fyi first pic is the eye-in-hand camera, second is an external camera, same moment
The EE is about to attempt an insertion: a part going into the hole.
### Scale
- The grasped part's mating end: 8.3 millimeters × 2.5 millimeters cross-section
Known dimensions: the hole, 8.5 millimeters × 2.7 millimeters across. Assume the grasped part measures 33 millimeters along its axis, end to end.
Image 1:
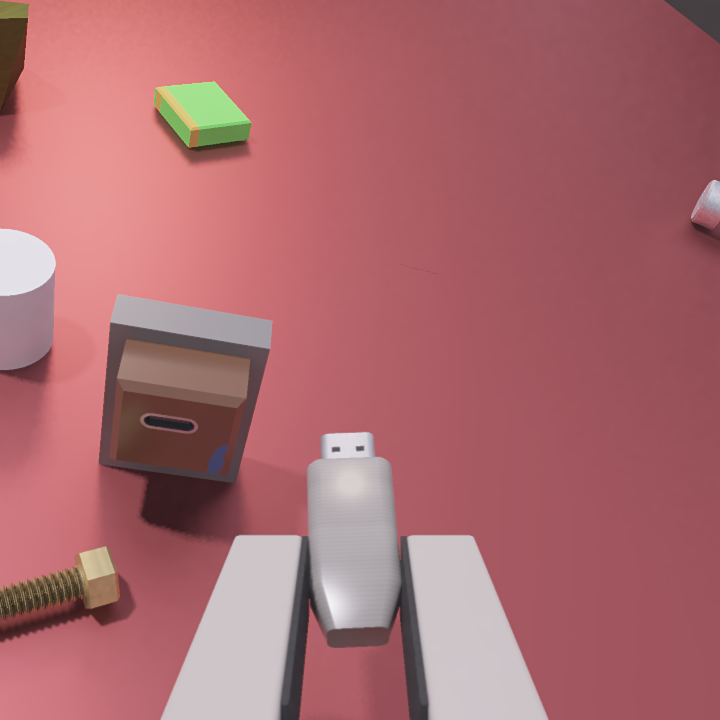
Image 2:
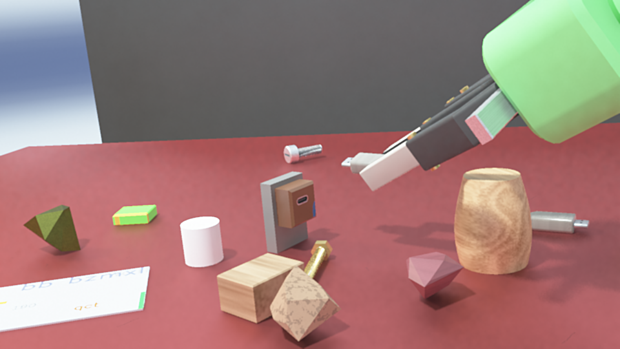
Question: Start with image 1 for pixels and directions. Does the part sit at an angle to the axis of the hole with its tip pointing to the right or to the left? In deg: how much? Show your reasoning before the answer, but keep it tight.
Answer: Tip at (347, 437)
30 mm back along its center line: (356, 614)
If it were straight, that would be at (349, 613)
The difference has a component of 8.0 px to the right
At about 7.58 px/mm, that's 8.0 / 7.58 = 1.1 mm
Its tail end leans asin(1.1 / 30) = 2° that way, so its tip points to the left
=> 2° left
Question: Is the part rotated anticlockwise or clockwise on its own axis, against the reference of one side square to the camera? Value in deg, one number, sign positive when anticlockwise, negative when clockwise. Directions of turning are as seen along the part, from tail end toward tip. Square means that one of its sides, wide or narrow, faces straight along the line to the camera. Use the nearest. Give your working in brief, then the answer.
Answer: Across its tip, its midline runs from (320, 438) to (373, 436)
Square to the camera, that would run from (320, 438) to (373, 435)
So it's rolled about 2° clockwise
=> -2
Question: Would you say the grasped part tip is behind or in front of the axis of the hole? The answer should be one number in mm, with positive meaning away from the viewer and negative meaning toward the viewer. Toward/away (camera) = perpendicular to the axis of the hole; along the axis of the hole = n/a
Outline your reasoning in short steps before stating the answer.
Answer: Image 1: tip at (347, 437), hole at (169, 423)
Image 2: tip at (345, 162), hole at (302, 200)
Let g be the gap along the axis, d the offset away from image 1's camera, and s the offset to the right in image 1
s ≈ 28.7 mm
In image 1 it looks -2.1 mm out along the axis: 0.76 g + 0.64 d - 0.08 s = -2.1
In image 2 it looks -24.0 mm across the axis (down is positive): 0.89 d - 0.45 s = -24.0
Solving: g = 10.7 mm, d = -12.5 mm
=> -12.5
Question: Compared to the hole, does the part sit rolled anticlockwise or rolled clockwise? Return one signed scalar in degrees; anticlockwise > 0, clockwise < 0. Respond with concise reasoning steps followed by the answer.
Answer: Across its tip, its midline runs from (320, 438) to (373, 436)
Matched to the hole, that would run from (321, 434) to (372, 440)
So it's rolled about 14° anticlockwise
=> 14
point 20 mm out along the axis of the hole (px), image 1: (151, 521)
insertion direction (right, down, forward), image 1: [-0.01, -0.70, 0.71]
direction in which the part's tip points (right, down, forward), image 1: [-0.05, -0.71, 0.70]
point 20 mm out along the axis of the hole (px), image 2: (332, 204)
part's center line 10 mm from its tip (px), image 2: (360, 163)
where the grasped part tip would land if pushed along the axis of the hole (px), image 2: (330, 160)
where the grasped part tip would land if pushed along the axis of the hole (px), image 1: (346, 387)
